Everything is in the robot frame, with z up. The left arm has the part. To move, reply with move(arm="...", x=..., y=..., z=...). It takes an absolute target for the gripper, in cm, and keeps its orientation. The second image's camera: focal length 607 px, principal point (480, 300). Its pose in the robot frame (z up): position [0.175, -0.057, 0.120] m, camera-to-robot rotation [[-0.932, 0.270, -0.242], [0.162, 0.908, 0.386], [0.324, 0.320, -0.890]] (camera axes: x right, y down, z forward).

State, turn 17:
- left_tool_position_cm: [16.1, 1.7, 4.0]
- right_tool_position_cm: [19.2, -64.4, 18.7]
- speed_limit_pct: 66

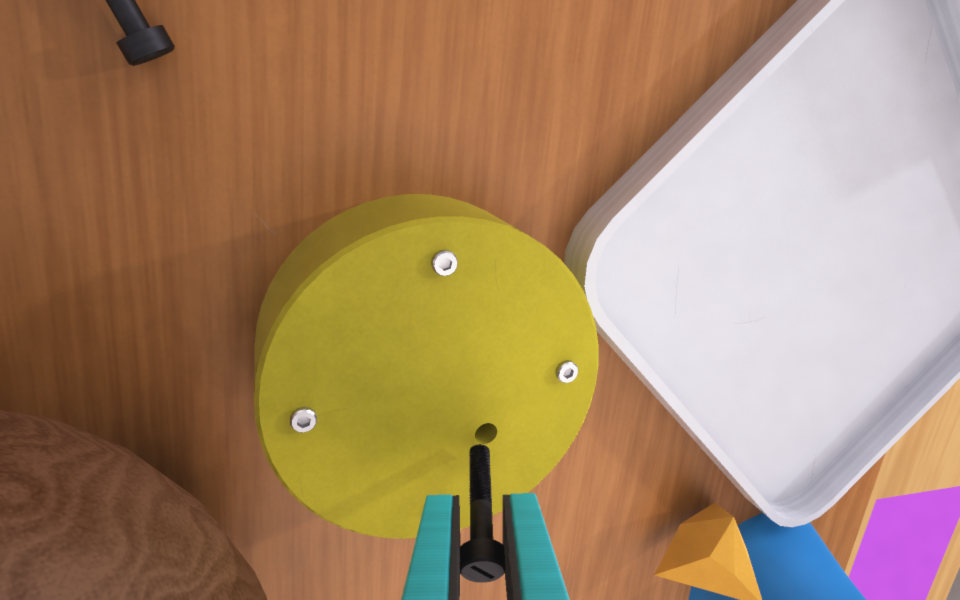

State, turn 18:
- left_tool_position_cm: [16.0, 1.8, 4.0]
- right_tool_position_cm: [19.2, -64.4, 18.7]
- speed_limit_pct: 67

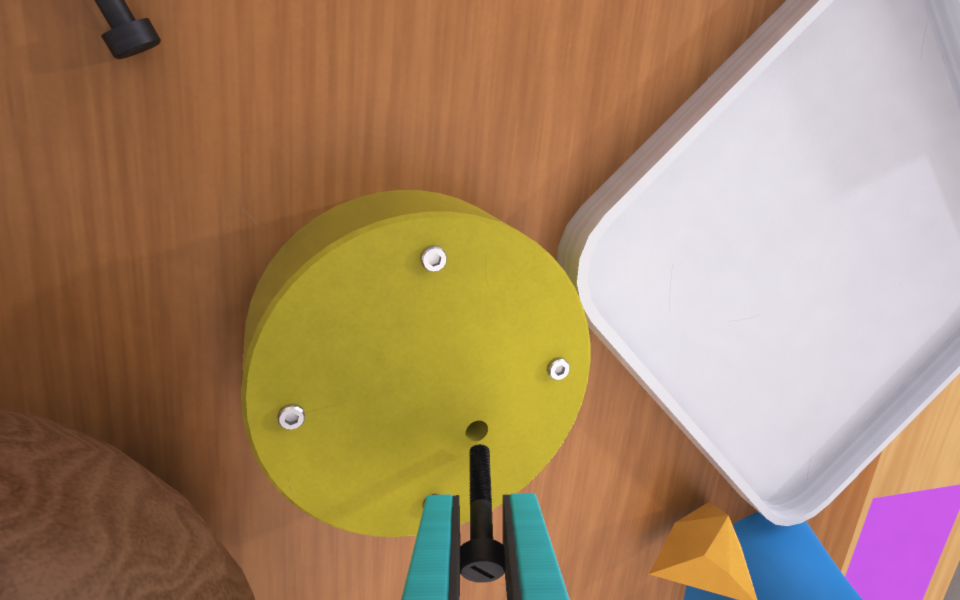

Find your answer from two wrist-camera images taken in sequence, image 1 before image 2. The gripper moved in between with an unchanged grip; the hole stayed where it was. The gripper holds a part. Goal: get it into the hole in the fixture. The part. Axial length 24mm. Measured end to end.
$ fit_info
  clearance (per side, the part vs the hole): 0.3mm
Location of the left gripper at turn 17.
[16.1, 1.7, 4.0]
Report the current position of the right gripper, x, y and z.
[19.2, -64.4, 18.7]
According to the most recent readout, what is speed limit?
67%
